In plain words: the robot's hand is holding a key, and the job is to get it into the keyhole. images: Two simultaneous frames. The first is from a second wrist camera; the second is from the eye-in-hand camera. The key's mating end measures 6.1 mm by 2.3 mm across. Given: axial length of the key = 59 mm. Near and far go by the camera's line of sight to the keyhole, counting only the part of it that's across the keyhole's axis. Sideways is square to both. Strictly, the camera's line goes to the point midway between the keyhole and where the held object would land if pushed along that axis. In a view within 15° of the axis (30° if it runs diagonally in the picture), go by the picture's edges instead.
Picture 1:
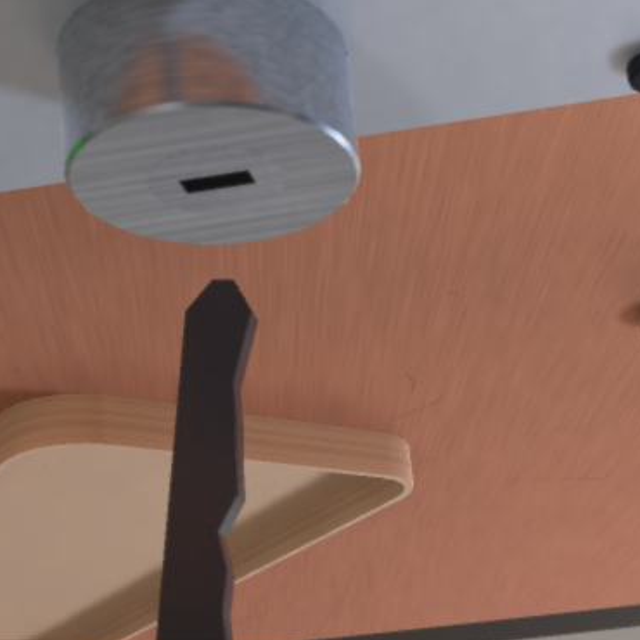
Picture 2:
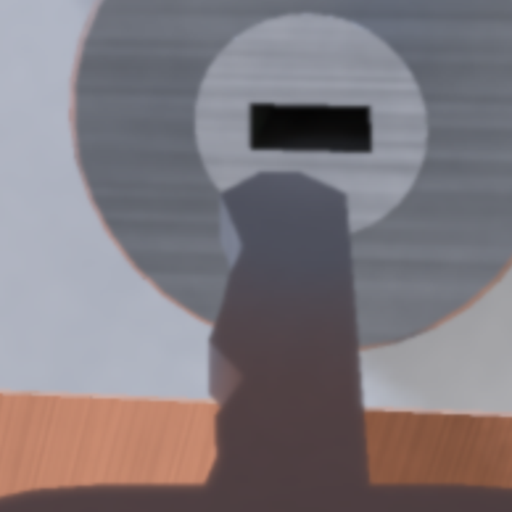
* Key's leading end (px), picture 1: (226, 284)
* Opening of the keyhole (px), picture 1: (217, 181)
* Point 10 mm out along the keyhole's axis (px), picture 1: (226, 281)
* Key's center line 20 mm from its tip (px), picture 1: (209, 500)
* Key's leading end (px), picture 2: (279, 194)
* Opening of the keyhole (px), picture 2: (310, 127)
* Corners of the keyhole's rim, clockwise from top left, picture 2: (248, 102), (371, 105), (371, 153), (250, 149)
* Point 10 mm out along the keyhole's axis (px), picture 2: (280, 192)
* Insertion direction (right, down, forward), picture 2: [0.15, -0.38, 0.91]
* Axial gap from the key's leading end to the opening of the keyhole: 10.3 mm
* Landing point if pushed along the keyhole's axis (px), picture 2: (310, 127)
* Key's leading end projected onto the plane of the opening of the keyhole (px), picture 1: (217, 181)
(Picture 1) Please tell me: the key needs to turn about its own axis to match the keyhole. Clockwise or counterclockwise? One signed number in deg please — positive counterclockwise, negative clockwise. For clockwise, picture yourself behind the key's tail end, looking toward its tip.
1
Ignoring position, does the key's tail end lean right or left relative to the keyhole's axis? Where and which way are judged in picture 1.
Left
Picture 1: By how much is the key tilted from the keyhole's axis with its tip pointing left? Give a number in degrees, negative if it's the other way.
-9
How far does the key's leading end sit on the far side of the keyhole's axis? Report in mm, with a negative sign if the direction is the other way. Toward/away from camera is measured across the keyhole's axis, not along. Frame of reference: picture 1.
0.0
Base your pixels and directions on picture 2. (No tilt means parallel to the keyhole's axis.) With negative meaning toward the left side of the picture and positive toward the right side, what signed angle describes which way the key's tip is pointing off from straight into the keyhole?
-8°
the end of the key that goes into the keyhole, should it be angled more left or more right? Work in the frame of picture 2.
right
